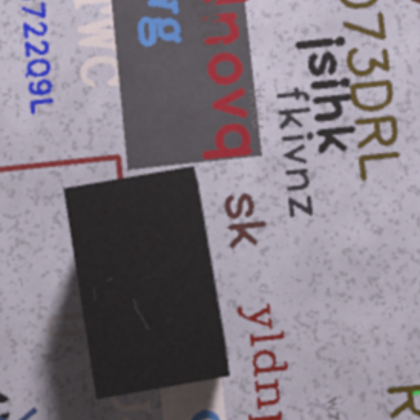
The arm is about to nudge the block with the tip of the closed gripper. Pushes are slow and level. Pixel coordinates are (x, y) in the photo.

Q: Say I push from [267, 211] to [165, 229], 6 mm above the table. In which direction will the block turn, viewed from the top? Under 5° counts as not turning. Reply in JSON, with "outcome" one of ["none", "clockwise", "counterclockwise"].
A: {"outcome": "counterclockwise"}
